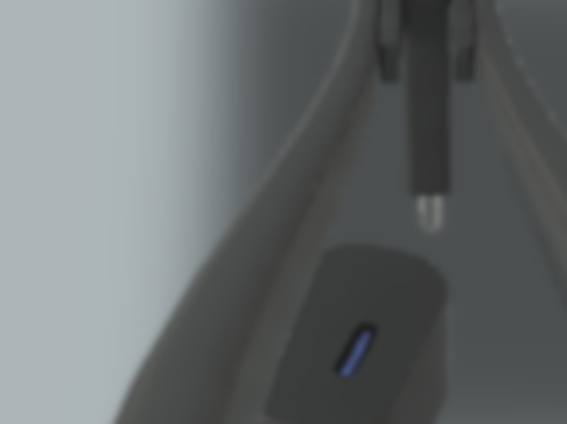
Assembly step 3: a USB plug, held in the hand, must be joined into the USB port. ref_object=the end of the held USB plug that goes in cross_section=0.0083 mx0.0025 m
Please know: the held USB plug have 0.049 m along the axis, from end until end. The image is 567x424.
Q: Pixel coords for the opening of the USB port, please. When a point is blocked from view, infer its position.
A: (356, 348)

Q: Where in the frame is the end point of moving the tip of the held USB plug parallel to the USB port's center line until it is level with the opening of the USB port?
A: (431, 214)

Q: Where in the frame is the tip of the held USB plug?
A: (431, 212)

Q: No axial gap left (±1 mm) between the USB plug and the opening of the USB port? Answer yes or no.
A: yes

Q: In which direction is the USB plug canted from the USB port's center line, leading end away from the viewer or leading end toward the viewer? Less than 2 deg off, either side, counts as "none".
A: toward

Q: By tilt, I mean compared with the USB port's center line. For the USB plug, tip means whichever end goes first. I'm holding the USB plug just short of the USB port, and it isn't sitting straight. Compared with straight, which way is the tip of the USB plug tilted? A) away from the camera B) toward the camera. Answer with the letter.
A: B

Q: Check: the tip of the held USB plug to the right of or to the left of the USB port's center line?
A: right

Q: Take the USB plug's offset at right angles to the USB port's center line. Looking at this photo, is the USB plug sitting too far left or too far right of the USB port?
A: It's sitting too far right.

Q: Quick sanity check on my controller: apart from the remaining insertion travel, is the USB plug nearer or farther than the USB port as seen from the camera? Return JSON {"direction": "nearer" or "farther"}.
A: {"direction": "farther"}

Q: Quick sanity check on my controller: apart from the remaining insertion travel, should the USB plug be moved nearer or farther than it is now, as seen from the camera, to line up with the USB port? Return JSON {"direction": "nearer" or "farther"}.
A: {"direction": "nearer"}

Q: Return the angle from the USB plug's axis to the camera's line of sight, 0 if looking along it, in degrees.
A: 53.6 deg

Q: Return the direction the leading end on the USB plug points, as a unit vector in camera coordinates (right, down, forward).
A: [-0.02, 0.88, 0.47]

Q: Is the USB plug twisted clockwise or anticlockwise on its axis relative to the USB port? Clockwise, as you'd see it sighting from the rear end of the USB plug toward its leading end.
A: anticlockwise
